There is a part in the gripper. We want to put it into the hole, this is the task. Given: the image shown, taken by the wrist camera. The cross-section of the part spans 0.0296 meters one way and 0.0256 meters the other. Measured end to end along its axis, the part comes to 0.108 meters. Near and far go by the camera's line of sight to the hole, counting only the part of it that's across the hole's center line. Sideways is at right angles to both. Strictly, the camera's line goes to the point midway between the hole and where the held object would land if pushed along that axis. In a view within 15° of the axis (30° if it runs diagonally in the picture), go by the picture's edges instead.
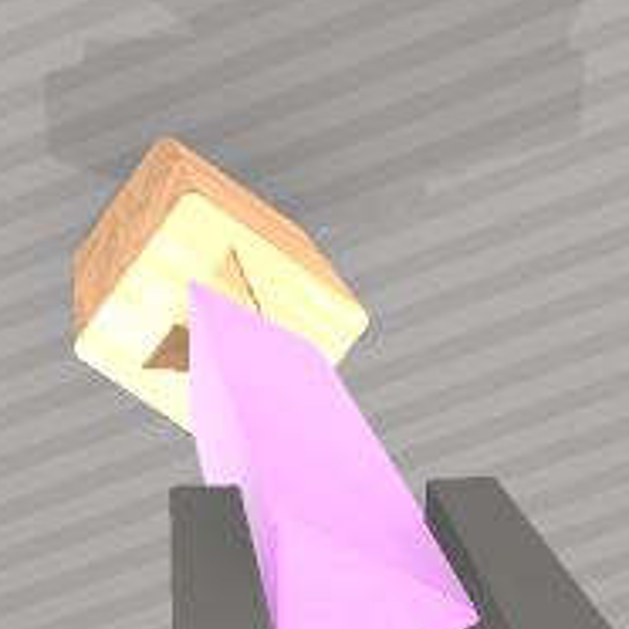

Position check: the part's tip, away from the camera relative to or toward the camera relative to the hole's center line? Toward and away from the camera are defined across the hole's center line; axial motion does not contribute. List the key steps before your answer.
Tip at [231, 346], hole at [221, 333]
Gap along the axis ≈ 3.2 mm
Pushed straight in, it lands at [229, 341]
Its miss has a component of 9.8 px away from the camera
Scale that way ≈ 4.71 px/mm
Offset = 9.8 / 4.71 = 2.1 mm
Final answer: Away
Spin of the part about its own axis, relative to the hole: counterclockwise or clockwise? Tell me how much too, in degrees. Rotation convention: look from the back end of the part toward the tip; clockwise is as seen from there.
Counterclockwise, 37°
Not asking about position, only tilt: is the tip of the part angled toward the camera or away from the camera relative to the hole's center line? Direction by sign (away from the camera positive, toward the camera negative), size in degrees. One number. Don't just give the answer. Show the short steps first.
If it were straight, the part would be seen about 20° from end-on
It's seen about 19° from end-on
Its back end leans 20 - 19 = 1° toward the camera, so its tip points away from the camera
Final answer: 1
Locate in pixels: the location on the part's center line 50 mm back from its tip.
[268, 440]
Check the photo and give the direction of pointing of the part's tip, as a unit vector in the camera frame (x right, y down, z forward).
[-0.01, -0.25, 0.97]
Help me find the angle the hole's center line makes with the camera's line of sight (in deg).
19°
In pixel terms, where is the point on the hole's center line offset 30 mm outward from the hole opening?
[241, 386]
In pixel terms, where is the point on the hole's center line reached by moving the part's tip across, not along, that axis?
[223, 338]
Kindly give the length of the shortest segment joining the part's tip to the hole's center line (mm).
2.3 mm
